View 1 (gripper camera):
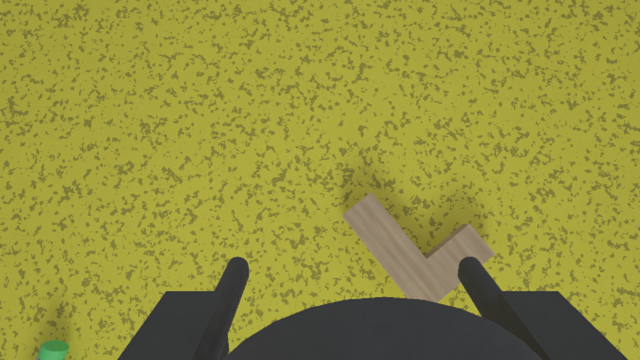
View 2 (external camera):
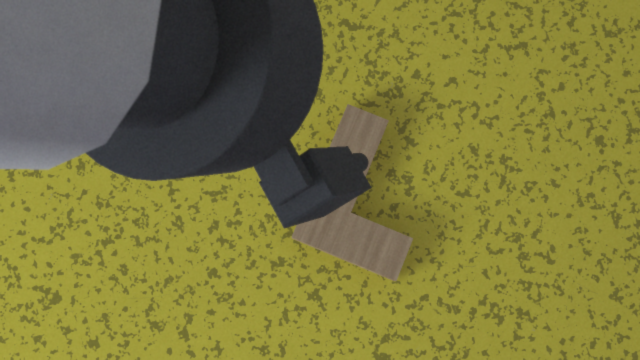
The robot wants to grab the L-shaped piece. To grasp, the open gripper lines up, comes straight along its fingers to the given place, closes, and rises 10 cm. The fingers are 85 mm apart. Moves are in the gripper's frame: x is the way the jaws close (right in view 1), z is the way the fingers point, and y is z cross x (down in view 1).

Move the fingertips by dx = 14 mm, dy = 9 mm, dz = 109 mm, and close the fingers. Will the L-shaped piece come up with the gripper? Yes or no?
No

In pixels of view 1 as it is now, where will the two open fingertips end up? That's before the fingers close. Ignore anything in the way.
(301, 199) and (424, 199)
